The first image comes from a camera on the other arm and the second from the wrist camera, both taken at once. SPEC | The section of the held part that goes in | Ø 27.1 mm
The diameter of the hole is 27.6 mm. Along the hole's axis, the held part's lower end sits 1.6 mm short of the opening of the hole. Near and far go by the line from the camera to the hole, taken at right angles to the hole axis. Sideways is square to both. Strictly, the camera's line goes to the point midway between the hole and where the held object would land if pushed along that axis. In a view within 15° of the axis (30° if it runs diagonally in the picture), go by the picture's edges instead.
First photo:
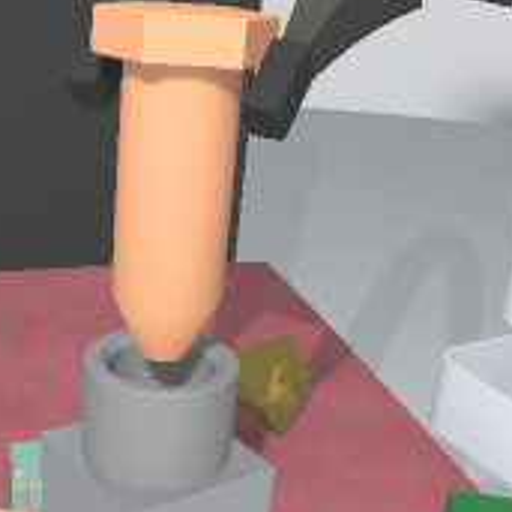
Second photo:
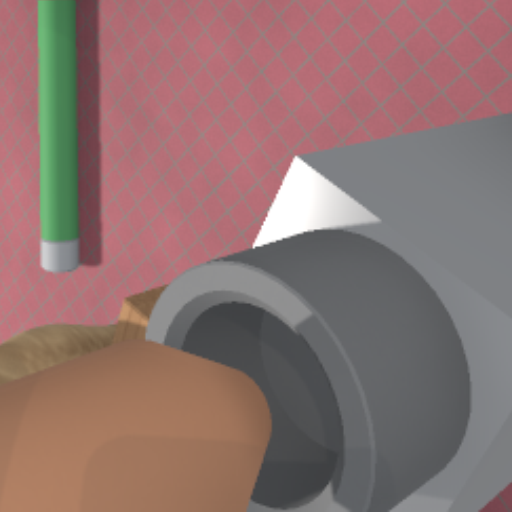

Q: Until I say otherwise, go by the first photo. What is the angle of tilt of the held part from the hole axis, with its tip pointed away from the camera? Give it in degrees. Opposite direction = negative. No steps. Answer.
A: -1

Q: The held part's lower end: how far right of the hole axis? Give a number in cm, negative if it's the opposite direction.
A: 0.00
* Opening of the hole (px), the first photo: [162, 358]
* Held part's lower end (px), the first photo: [162, 352]
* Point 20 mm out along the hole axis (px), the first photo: [167, 284]
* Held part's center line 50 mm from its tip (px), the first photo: [176, 158]
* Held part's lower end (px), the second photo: [237, 411]
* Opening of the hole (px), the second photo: [243, 407]
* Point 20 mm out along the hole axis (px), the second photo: [143, 457]
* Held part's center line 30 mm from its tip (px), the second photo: [74, 492]
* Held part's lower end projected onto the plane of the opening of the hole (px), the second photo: [244, 407]
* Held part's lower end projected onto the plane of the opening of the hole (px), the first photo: [162, 358]
